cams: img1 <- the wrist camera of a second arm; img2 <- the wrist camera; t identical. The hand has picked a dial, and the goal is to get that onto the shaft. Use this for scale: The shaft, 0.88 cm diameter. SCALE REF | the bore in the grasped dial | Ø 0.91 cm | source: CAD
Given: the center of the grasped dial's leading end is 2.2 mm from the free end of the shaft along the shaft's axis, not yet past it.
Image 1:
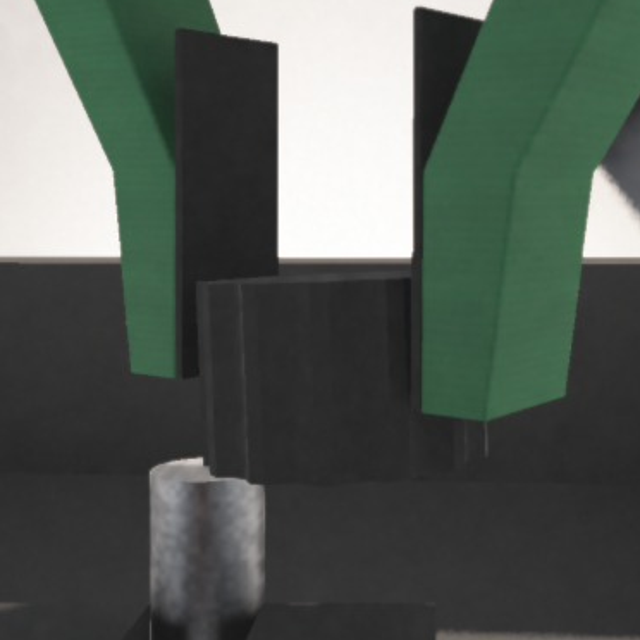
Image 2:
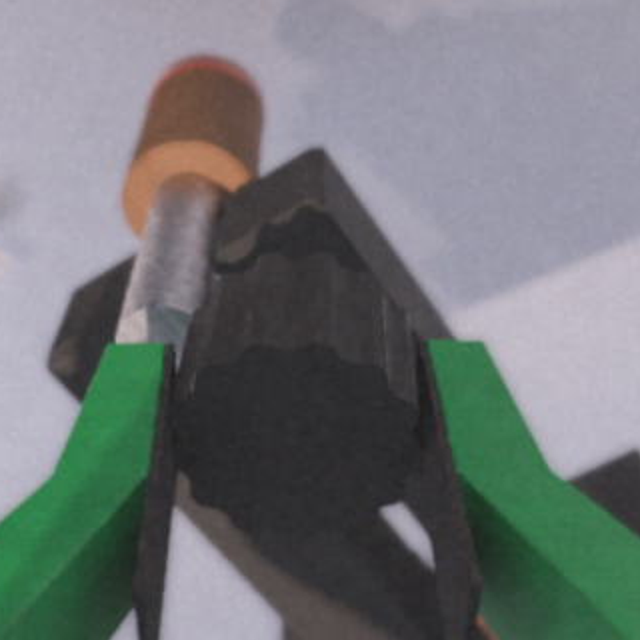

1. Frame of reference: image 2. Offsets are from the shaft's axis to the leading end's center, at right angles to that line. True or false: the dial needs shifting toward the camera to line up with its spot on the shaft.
False
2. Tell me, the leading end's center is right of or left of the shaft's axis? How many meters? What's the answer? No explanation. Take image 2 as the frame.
right, 0.0125 m
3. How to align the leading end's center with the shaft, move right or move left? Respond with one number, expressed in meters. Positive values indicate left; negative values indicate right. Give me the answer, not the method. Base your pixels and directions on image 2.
0.0125
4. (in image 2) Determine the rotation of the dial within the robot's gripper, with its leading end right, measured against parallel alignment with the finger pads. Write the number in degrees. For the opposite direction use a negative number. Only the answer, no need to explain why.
3.8
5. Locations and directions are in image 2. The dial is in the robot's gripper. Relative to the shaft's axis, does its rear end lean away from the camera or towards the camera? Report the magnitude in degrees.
away, 0.4°
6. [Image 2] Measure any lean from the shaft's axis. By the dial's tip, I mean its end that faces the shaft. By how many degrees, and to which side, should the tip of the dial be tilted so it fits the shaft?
2.6° to the left
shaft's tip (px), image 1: (207, 469)
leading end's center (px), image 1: (346, 457)
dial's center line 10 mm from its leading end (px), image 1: (341, 319)
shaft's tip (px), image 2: (163, 345)
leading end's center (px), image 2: (300, 348)
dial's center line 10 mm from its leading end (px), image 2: (295, 421)
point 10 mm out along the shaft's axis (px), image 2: (150, 415)
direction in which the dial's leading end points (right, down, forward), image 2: [0.04, -0.49, 0.87]
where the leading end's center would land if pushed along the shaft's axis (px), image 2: (300, 334)
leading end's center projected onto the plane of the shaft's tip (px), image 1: (346, 487)
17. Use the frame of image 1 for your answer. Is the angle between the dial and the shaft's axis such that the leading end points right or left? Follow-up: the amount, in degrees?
right, 2.1°
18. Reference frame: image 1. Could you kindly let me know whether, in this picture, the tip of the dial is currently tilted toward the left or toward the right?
The tip is tilted toward the right.
